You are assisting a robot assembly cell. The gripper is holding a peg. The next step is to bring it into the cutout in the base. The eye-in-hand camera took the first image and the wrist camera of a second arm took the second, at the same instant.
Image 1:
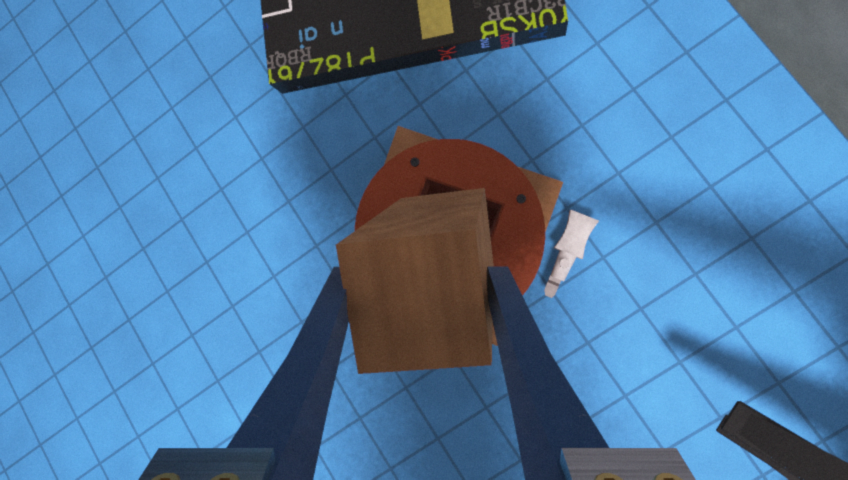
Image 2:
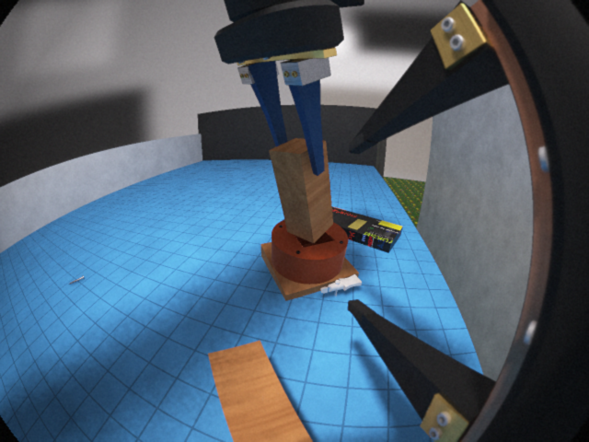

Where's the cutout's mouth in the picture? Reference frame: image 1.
(450, 229)
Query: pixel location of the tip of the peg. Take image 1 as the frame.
(447, 234)
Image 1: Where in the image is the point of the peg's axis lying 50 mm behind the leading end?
(435, 260)
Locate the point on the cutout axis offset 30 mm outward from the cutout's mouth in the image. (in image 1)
(449, 226)
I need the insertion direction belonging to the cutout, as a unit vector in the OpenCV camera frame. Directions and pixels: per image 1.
[0.07, 0.02, 1.00]
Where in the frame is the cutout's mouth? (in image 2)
(311, 234)
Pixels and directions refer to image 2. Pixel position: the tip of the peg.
(310, 227)
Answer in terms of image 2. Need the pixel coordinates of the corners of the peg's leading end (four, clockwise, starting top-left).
(287, 231), (307, 214), (333, 223), (313, 243)
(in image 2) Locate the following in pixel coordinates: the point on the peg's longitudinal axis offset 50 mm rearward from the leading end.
(304, 190)
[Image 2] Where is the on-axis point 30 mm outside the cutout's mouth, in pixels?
(314, 212)
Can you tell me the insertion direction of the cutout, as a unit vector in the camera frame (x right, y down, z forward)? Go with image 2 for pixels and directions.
[-0.05, 0.86, 0.51]
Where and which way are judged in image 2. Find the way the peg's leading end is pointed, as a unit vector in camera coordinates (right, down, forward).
[0.16, 0.80, 0.59]
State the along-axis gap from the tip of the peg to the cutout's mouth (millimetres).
9.5 mm
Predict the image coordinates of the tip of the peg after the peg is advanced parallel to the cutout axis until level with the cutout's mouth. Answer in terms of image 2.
(309, 234)
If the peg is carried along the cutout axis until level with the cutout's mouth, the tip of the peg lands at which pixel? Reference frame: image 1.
(448, 234)
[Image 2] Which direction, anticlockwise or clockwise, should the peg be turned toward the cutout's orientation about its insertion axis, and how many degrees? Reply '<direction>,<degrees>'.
clockwise,26
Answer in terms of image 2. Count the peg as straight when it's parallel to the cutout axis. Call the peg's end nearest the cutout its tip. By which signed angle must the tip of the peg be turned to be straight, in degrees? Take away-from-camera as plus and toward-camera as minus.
-7°
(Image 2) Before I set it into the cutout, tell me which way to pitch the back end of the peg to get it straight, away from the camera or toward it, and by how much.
Away from the camera by 7°
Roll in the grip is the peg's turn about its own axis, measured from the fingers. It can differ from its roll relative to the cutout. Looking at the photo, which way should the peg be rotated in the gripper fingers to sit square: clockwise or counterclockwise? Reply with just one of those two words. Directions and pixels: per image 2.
clockwise
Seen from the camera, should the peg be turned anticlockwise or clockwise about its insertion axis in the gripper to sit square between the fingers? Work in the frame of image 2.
Clockwise
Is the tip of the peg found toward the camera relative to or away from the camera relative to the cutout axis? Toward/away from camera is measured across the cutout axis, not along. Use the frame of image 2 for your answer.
toward
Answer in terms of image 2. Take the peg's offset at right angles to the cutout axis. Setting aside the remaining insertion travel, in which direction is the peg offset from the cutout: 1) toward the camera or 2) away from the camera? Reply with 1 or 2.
1
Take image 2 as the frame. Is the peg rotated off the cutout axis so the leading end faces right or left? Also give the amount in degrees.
right, 11 degrees
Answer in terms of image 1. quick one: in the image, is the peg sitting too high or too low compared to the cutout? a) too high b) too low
b
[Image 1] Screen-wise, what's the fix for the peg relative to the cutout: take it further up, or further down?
Take it further up on the screen.
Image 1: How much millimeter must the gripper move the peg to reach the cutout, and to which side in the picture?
1.0 mm to the right
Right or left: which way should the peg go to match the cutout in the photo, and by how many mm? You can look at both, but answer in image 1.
Right, 1.0 mm
